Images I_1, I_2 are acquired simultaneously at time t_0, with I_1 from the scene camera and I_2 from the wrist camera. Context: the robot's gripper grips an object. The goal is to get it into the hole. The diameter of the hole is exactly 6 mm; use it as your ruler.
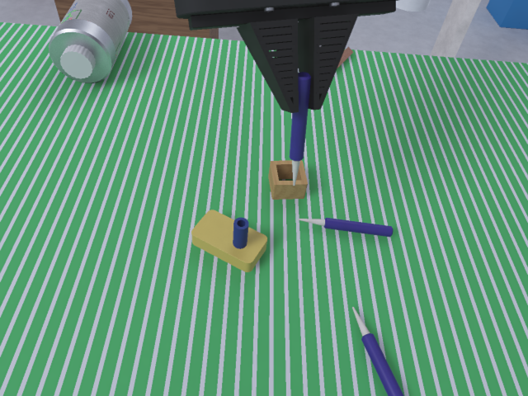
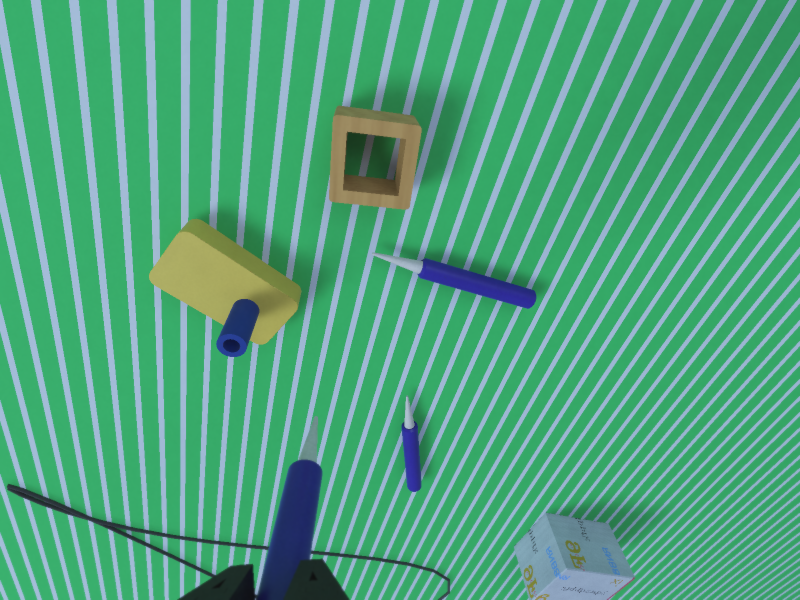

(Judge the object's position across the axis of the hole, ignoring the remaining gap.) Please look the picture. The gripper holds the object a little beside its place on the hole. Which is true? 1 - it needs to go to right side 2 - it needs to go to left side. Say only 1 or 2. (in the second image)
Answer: 2
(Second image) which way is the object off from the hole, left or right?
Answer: right
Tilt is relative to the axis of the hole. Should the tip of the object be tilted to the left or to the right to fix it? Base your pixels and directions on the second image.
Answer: The tip should be tilted to the left.
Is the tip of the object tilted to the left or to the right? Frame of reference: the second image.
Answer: The tip is tilted to the right.
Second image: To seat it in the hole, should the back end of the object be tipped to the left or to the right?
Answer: right
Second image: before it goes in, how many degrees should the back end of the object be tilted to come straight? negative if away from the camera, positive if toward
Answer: -8.5°
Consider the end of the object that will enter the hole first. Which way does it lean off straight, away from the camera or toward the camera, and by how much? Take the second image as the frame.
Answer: Away from the camera, 8.5°
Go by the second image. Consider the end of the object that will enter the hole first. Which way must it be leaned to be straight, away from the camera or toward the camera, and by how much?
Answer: Toward the camera, 8.5°
